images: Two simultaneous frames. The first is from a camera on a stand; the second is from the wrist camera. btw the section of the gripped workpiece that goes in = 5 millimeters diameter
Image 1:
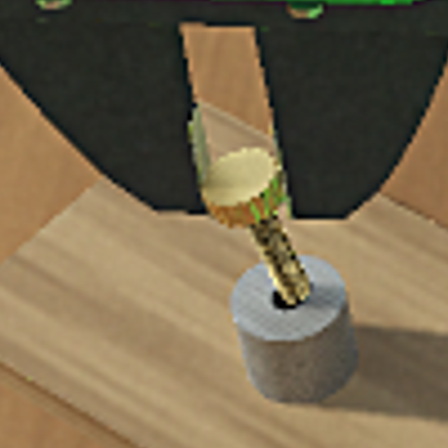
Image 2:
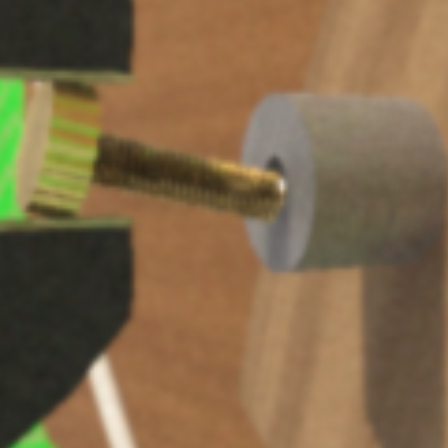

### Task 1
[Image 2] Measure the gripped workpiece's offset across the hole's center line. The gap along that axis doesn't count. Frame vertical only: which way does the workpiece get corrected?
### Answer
Toward the top
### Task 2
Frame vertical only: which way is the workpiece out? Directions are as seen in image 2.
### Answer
Toward the bottom
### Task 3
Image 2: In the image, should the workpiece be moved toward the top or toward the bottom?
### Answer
Top
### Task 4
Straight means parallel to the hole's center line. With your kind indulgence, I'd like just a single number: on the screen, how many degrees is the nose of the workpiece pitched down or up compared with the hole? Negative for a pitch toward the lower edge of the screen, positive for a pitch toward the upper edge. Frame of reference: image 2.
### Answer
-12°
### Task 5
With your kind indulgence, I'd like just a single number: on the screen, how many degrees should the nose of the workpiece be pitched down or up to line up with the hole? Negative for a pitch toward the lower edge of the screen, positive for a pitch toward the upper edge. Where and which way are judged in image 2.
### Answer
+12°
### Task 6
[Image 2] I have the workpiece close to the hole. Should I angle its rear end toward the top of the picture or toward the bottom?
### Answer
Bottom
